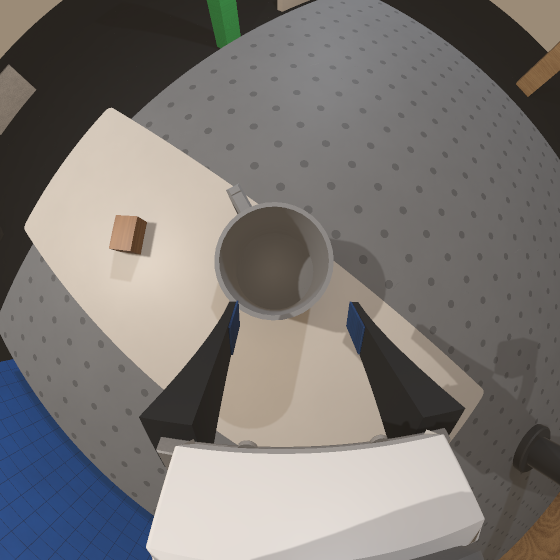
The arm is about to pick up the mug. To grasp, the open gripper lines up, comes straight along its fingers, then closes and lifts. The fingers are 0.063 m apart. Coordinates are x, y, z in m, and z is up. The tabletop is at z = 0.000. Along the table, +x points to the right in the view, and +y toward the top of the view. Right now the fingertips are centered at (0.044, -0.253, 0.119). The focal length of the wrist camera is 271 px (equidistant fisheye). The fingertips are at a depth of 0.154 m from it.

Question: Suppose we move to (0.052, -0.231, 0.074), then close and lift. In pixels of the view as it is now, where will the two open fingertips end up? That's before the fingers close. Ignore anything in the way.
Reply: (259, 280) and (342, 281)

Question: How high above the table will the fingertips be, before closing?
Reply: 0.074 m

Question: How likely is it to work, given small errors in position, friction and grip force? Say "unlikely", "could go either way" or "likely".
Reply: likely
